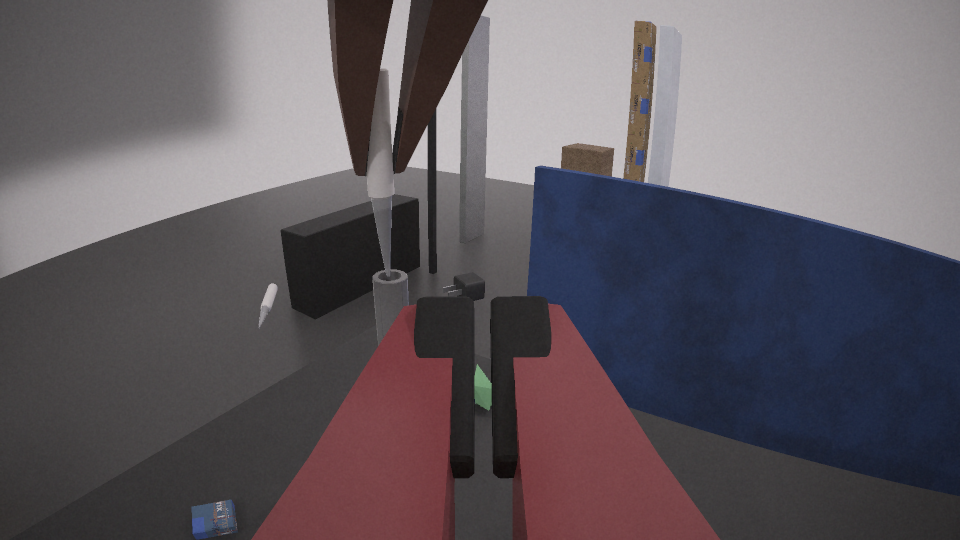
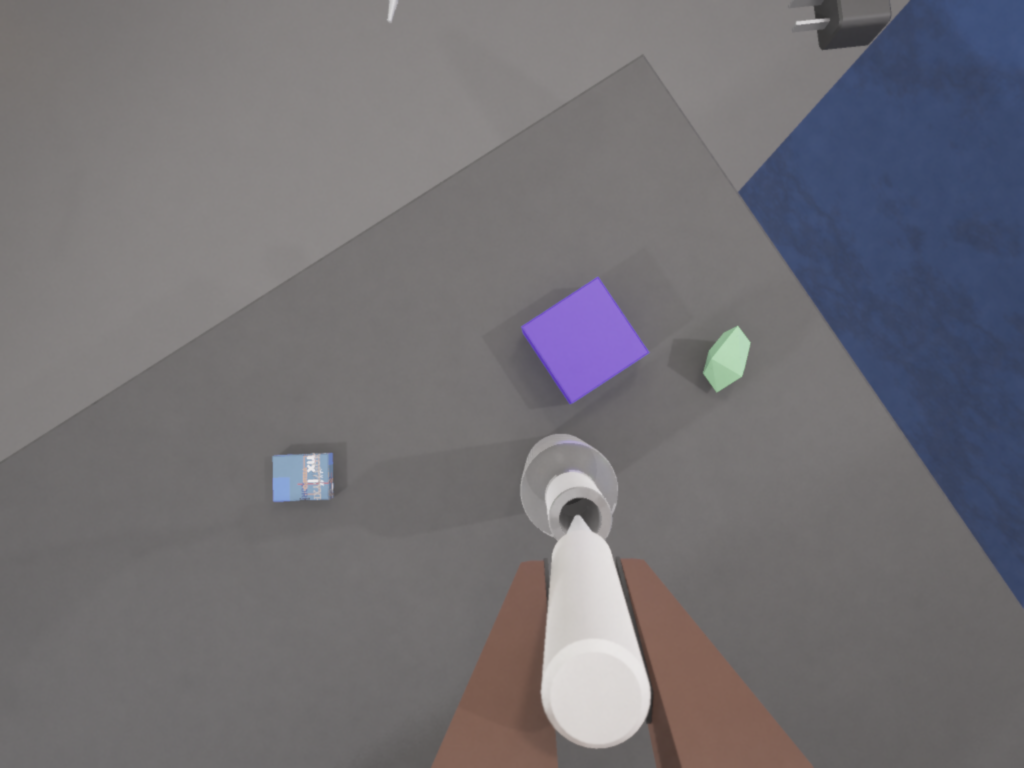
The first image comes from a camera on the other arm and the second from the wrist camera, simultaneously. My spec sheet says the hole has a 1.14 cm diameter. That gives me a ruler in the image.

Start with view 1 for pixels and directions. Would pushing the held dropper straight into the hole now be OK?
No. Swing the held dropper's back end 2 degrees to the far side, pivoting on its leading end. Shift the held dropper 0.7 mm right. Then guide it straight in.
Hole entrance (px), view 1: (389, 275)
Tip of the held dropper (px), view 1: (388, 275)
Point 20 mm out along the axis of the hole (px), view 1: (387, 236)
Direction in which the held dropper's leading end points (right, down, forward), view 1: [0.00, 0.90, 0.43]
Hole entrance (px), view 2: (580, 518)
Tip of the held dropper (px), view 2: (577, 518)
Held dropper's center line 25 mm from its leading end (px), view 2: (580, 541)
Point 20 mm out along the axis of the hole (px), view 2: (586, 533)
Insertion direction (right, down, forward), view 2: [0.03, 0.06, 1.00]
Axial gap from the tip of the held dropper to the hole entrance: 0.2 mm
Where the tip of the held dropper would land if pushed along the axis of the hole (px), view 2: (577, 518)
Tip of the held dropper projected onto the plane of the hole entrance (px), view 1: (388, 276)

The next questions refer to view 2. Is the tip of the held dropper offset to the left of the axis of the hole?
Yes

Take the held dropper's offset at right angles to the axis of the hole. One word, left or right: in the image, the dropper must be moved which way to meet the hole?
right
